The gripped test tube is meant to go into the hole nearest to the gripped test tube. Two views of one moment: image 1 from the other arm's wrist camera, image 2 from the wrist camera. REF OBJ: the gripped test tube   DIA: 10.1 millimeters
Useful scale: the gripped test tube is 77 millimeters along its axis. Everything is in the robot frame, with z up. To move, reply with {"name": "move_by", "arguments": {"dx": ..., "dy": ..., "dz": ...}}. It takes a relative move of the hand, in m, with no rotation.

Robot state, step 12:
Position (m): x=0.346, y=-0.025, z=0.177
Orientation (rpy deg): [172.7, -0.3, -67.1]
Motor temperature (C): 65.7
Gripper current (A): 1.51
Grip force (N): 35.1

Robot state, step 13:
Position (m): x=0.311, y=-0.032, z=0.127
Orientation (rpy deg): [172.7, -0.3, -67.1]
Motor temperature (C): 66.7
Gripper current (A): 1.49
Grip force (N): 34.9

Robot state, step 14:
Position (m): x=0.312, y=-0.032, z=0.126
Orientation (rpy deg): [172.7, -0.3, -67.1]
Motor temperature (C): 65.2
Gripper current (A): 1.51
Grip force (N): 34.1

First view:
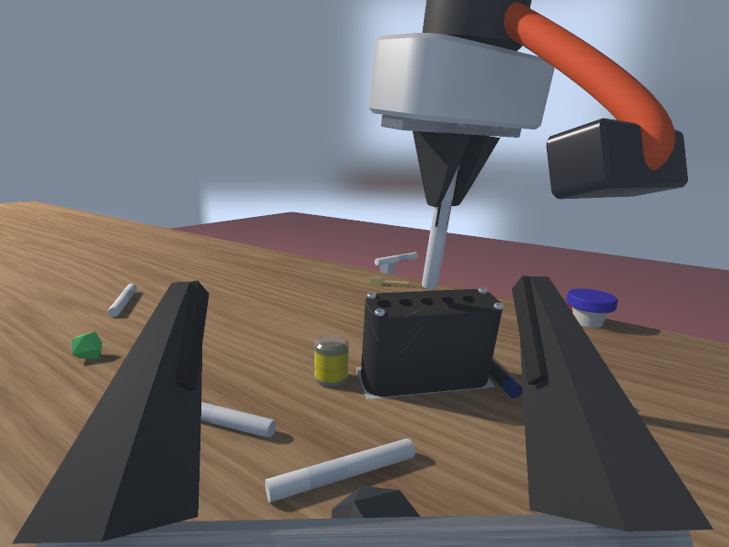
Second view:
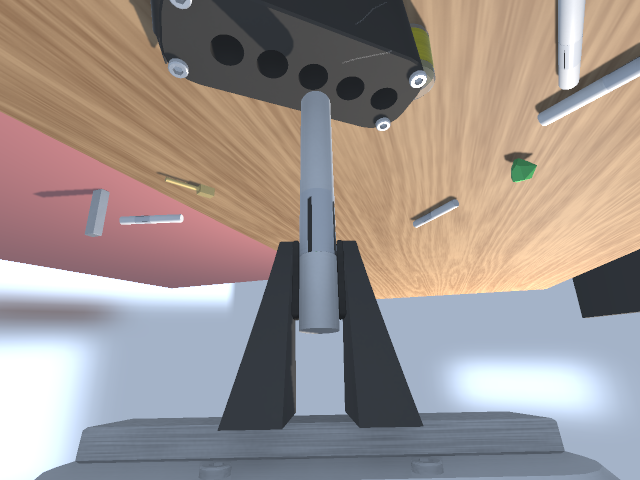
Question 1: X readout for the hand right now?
0.312

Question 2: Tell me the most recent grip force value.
34.1 N

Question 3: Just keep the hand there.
{"name": "move_by", "arguments": {"dx": 0.000, "dy": 0.000, "dz": 0.000}}

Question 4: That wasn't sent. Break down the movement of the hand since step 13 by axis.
x=0.001, y=0.000, z=-0.001
